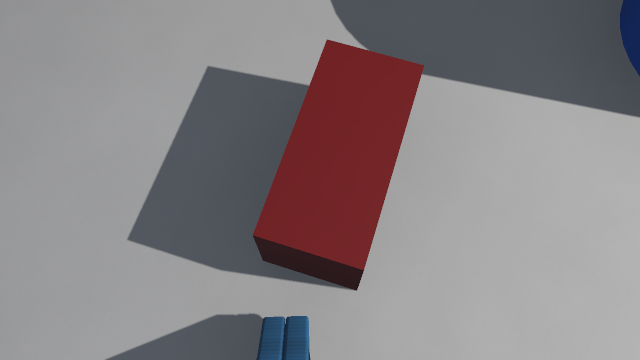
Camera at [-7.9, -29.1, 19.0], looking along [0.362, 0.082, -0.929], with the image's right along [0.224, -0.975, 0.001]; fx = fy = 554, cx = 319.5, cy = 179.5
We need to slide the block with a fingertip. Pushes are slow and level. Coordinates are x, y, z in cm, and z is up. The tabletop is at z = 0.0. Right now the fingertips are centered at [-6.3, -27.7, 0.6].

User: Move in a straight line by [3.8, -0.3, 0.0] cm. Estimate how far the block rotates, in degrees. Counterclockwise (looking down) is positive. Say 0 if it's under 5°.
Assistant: 0

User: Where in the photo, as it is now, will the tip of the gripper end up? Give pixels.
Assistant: [322, 231]

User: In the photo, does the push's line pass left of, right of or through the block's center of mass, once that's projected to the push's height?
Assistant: Through it

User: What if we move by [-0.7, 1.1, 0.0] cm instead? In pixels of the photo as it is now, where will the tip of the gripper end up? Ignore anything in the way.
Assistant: [248, 354]

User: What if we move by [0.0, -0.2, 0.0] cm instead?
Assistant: [291, 341]

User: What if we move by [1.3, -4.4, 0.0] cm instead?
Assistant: [428, 332]
